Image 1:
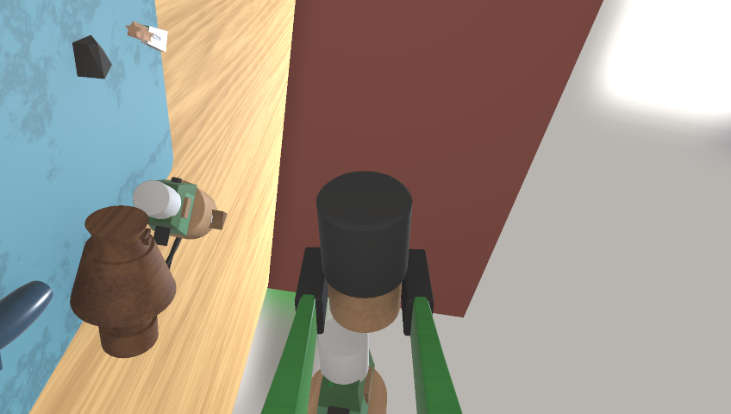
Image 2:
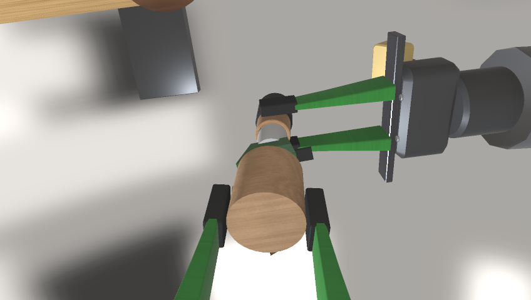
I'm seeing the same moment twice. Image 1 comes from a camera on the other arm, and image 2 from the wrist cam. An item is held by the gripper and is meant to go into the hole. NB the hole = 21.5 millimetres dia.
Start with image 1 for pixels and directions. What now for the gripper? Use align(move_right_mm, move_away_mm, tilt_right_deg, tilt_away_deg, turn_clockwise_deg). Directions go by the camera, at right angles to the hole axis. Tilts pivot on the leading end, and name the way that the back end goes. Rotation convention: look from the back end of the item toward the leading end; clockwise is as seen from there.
align(8.8, 1.0, 0, 0, 0)
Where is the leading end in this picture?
(342,335)
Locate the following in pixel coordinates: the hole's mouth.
(364,303)
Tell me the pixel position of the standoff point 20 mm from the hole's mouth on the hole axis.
(365,335)
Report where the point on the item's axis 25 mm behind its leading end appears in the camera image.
(344,370)
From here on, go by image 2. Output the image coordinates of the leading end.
(272,136)
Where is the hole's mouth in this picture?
(272,135)
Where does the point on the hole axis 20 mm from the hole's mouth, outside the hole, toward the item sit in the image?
(271,149)
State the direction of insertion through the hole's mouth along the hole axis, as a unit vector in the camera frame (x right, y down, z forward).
[0.06, -0.51, 0.86]
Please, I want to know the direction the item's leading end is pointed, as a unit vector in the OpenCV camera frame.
[0.05, -0.51, 0.86]
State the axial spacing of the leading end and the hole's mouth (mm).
17.7
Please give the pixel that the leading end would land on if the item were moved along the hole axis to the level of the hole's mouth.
(273,125)
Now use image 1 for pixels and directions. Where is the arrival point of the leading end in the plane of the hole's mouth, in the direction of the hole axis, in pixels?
(341,306)
